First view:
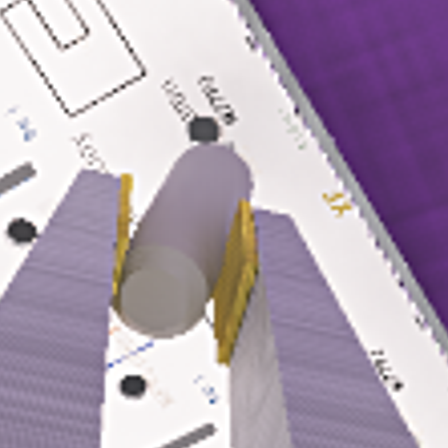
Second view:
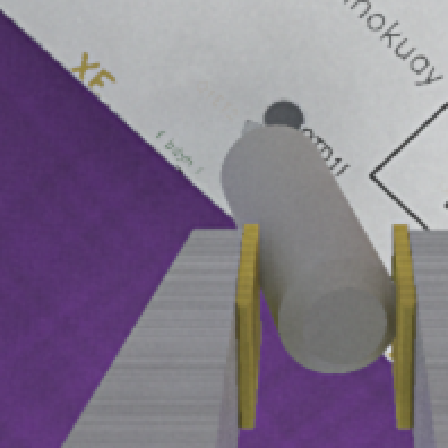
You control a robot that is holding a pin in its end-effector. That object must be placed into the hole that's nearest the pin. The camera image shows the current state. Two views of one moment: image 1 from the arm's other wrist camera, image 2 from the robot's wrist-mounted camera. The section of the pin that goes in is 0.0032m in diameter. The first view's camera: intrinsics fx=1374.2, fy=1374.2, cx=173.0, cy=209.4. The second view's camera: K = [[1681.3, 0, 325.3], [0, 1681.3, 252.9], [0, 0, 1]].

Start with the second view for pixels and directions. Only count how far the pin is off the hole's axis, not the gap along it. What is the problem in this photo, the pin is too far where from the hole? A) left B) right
A

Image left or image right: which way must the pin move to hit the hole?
Image right

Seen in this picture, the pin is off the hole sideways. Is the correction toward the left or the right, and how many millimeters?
Toward the right, 4.4 mm

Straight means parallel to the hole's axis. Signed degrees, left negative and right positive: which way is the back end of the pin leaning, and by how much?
+11°

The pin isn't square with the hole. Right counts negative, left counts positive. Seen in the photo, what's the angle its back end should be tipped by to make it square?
11°
